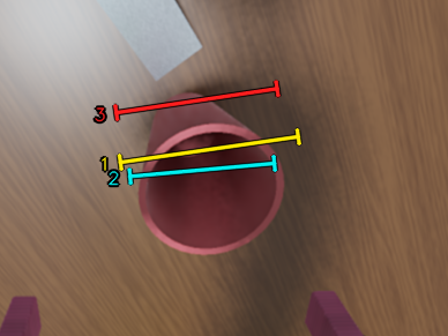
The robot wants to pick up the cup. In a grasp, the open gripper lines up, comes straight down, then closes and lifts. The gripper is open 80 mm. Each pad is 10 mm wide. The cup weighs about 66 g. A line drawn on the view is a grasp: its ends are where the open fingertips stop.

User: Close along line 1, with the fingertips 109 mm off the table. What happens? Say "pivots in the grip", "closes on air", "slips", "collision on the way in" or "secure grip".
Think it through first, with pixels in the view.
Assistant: Open fingertips: (120, 162) and (298, 136)
Way in: clear.
Between the pads: nothing. They close 3 mm short of it.
Answer: closes on air
